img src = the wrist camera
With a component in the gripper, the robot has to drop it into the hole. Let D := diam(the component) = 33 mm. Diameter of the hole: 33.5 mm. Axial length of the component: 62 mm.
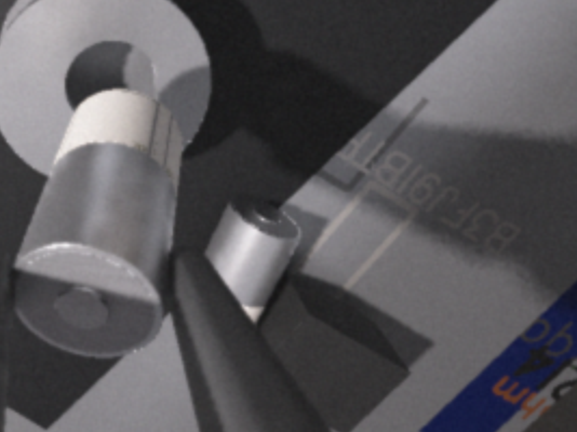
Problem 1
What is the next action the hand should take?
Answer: Swing the component's back end 17 degrees right and 6 degrees to the near side, pivoting on its leading end. Then guide it straight in.
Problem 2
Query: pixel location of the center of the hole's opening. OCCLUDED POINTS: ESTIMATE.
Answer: (111, 85)
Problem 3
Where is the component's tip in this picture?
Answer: (125, 137)
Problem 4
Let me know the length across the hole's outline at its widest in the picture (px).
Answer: 93 px
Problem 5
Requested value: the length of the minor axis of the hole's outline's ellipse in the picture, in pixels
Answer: 86 px
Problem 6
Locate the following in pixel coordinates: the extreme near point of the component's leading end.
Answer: (109, 89)
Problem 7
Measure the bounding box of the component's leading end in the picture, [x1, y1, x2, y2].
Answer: [70, 89, 182, 182]
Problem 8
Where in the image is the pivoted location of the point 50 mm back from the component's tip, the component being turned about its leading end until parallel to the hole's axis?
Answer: (153, 237)
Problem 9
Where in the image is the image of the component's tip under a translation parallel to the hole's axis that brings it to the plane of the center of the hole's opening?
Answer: (110, 85)
